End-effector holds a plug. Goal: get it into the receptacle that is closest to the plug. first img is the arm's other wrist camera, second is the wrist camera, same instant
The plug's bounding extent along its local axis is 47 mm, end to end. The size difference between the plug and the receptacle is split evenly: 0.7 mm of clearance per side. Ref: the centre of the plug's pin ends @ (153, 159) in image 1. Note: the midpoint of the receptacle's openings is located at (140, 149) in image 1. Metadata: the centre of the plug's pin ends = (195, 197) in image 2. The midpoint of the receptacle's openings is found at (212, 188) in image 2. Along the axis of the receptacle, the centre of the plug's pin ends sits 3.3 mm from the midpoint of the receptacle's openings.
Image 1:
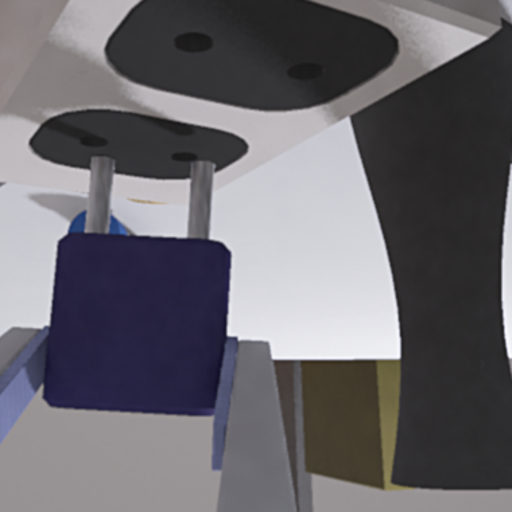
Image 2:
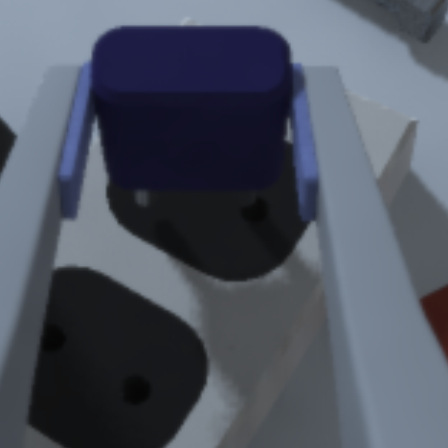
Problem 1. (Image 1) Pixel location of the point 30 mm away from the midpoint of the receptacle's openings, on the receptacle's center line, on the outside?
(139, 301)
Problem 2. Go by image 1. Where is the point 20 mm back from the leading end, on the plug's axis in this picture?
(145, 263)
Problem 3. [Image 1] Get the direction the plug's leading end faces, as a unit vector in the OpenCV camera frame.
[0.06, -0.99, 0.16]
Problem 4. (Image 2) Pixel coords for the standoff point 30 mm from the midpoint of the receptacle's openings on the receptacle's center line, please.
(198, 116)
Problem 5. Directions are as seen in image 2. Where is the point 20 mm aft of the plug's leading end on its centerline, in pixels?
(193, 146)
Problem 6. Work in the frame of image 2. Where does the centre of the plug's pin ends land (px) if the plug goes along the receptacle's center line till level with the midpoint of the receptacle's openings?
(197, 204)
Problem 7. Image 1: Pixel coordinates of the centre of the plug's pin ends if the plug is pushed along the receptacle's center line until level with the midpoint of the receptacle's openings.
(153, 142)
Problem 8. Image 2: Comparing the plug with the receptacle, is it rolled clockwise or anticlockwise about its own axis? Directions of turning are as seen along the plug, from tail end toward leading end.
Anticlockwise
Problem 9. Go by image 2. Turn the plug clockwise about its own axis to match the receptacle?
Yes
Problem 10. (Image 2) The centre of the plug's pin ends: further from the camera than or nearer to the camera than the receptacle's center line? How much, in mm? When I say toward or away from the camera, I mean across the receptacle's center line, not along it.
2.8 mm nearer
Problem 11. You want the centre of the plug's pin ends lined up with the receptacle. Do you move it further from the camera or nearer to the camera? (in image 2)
Further
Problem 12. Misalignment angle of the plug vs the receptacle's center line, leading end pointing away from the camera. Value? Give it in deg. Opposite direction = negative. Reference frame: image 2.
-2
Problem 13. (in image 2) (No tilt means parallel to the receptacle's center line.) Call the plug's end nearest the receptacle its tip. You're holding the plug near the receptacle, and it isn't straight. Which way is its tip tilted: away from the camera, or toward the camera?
toward
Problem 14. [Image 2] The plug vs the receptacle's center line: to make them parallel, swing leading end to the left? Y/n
No
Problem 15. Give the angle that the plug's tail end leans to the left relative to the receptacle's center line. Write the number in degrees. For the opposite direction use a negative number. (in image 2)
-5
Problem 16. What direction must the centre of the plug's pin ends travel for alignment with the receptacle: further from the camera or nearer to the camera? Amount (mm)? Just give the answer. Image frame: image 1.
3.9 mm further
